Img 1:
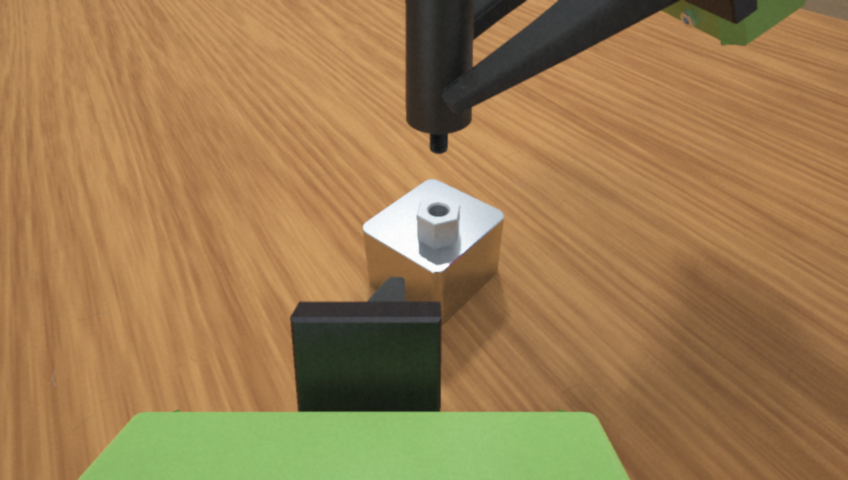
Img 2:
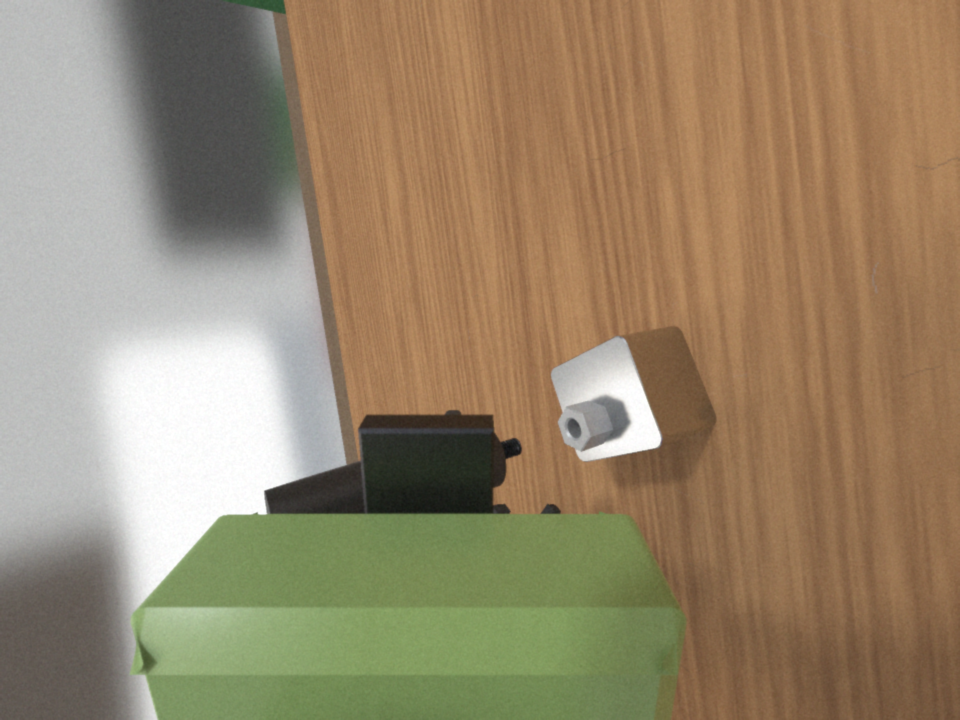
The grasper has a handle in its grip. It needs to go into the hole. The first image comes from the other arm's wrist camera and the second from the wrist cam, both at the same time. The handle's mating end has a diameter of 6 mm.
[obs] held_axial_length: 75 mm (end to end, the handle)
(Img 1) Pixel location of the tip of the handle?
(438, 149)
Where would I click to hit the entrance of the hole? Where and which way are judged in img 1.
(438, 209)
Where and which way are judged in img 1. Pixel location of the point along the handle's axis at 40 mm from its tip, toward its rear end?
(439, 20)
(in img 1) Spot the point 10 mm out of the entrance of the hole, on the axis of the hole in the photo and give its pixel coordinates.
(438, 186)
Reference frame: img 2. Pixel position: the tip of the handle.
(516, 446)
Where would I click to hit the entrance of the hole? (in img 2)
(572, 429)
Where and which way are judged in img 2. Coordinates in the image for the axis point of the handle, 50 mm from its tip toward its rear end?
(369, 491)
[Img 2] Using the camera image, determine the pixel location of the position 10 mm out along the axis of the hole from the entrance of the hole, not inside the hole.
(551, 435)
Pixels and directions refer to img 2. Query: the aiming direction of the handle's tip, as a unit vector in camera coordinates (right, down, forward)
[0.85, -0.15, 0.50]
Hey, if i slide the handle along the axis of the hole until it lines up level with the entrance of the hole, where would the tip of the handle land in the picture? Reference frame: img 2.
(572, 429)
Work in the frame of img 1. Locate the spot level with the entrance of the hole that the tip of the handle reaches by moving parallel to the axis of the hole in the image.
(438, 209)
